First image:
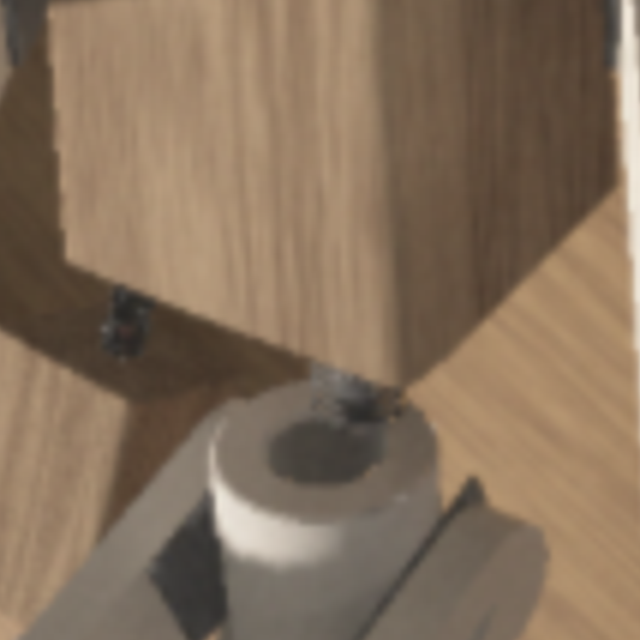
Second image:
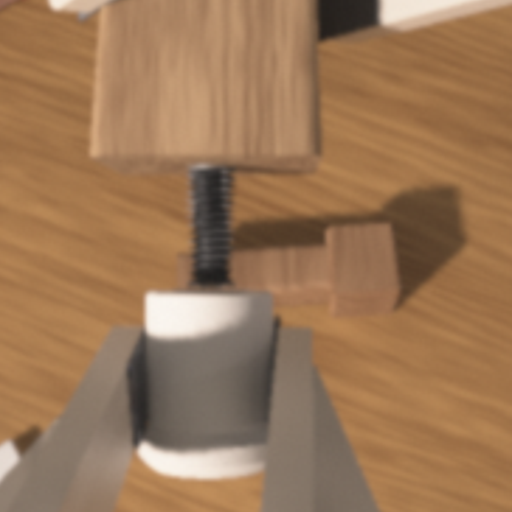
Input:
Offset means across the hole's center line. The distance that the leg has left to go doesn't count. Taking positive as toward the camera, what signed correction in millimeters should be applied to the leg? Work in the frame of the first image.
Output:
+4 mm
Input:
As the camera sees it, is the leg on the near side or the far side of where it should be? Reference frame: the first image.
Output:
the far side
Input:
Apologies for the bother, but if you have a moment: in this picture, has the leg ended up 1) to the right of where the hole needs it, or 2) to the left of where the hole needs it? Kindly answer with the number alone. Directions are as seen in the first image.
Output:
1
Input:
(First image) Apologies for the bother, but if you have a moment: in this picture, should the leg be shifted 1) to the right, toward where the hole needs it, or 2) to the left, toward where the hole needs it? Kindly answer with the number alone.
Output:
2
